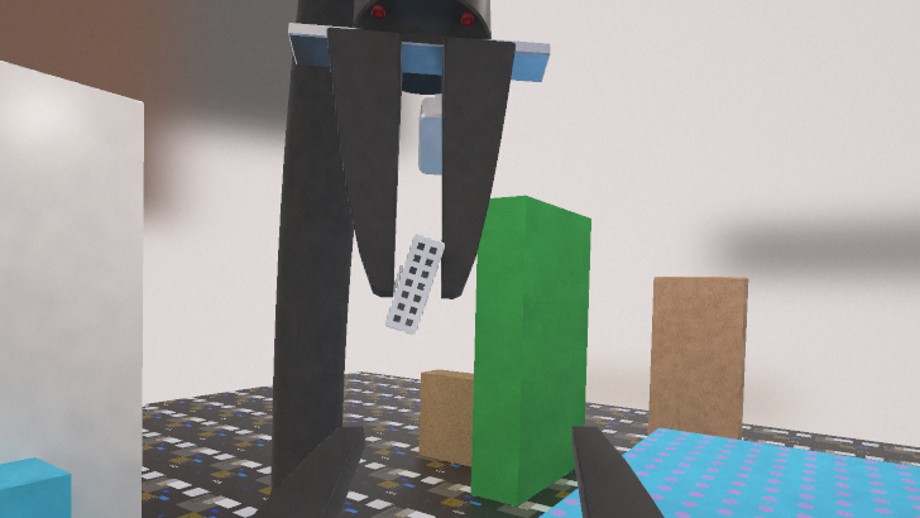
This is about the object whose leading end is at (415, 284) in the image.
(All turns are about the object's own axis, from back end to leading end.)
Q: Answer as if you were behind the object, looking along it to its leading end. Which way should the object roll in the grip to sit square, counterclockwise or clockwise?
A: Clockwise
